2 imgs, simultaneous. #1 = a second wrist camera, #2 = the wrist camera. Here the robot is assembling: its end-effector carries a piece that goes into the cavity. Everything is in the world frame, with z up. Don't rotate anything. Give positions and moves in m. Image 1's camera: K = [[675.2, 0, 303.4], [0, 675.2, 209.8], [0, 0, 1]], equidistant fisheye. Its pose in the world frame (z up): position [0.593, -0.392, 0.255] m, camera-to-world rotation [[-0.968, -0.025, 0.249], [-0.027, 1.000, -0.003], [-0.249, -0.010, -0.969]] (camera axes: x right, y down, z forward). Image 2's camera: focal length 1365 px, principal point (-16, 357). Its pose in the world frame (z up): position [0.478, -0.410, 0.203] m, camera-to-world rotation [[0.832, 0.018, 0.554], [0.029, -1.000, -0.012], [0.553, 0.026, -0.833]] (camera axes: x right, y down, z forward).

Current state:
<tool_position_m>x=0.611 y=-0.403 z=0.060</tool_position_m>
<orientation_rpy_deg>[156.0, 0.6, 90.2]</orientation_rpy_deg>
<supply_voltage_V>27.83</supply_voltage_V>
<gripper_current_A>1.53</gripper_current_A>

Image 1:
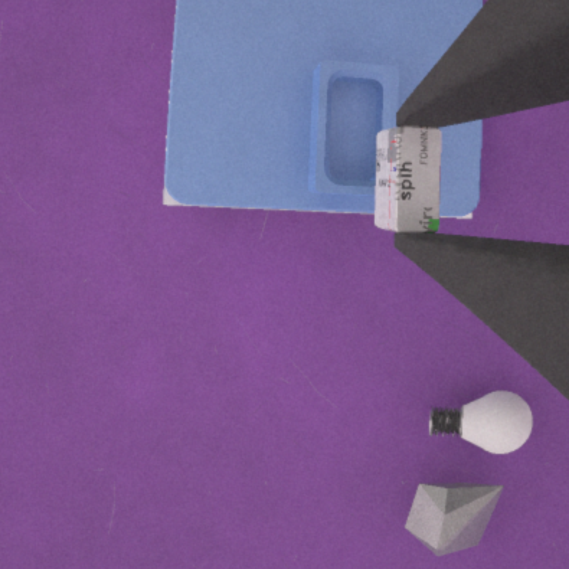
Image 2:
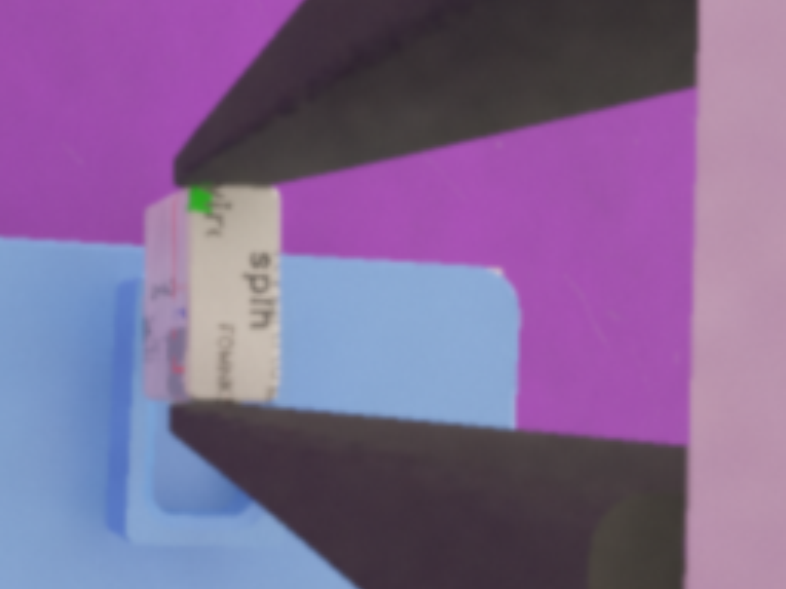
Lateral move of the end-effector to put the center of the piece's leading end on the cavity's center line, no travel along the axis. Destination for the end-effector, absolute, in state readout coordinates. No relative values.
x=0.619 y=-0.420 z=0.064
